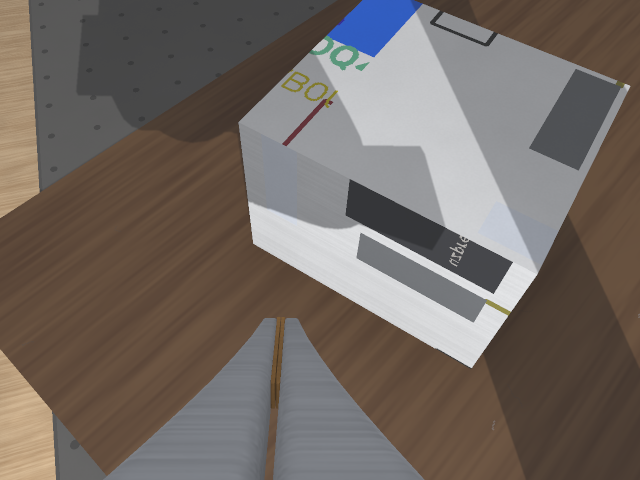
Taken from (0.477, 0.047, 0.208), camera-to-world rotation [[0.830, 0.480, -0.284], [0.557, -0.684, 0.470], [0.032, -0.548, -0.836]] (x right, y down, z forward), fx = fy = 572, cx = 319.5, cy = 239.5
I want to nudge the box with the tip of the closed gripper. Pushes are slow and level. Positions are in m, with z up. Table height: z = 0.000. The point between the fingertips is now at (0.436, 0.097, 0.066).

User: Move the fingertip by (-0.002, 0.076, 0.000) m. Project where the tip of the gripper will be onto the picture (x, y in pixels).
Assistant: (411, 152)

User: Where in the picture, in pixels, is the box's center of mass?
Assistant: (422, 172)

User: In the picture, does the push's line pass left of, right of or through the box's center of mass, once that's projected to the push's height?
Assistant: Through it

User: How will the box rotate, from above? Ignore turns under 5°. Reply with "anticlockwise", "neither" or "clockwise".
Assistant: neither

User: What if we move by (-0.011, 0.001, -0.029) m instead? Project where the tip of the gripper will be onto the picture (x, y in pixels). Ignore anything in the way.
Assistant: (256, 344)

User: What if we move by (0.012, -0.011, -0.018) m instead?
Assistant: (293, 405)

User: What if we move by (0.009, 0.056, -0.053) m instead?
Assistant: (388, 287)
